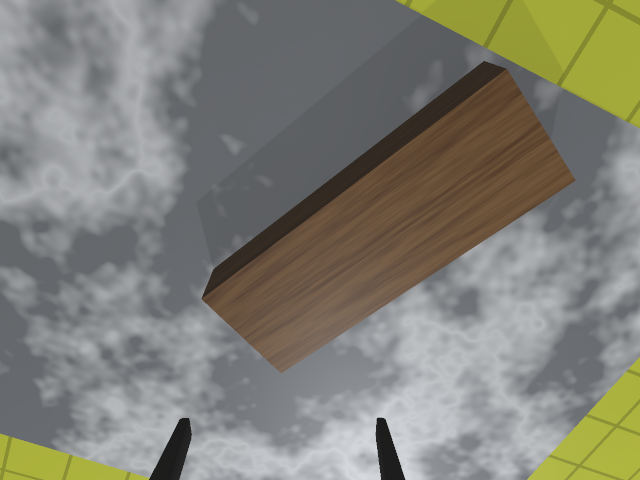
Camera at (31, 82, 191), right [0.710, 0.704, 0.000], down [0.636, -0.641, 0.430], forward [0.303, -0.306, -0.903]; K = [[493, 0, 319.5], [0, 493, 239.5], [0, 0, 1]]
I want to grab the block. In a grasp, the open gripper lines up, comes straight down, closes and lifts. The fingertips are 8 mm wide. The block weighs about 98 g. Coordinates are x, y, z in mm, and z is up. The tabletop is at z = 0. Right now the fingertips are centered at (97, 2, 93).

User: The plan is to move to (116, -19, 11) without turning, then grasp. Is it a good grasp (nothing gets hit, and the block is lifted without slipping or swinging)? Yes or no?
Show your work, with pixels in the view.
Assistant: Open fingertips: (239, 332) and (352, 332)
Their height above the table: 11 mm
Way in: clear.
The fingers overlap it by 14 mm from their tips.
They meet a corner or a slope.
That's too steep for friction to hold.
Answer: No

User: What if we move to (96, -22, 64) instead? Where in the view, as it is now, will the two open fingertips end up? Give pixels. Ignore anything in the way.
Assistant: (164, 397) and (313, 397)

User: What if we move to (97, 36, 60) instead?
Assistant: (285, 286) and (447, 285)

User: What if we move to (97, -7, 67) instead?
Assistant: (191, 381) and (347, 380)

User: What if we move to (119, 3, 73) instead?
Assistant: (263, 414) and (420, 414)

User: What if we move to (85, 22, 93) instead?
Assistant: (203, 361) and (403, 361)

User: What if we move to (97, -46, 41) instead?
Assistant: (146, 388) and (273, 388)
